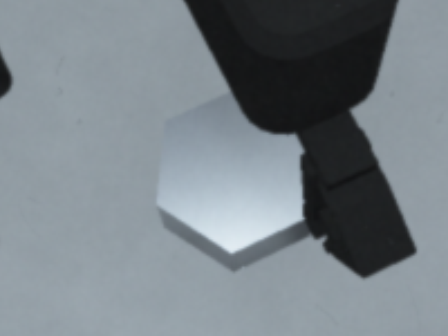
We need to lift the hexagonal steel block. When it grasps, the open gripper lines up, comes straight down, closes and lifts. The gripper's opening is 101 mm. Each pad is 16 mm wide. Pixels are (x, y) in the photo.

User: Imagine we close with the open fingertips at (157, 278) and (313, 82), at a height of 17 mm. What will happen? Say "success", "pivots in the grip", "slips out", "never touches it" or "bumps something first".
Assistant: success
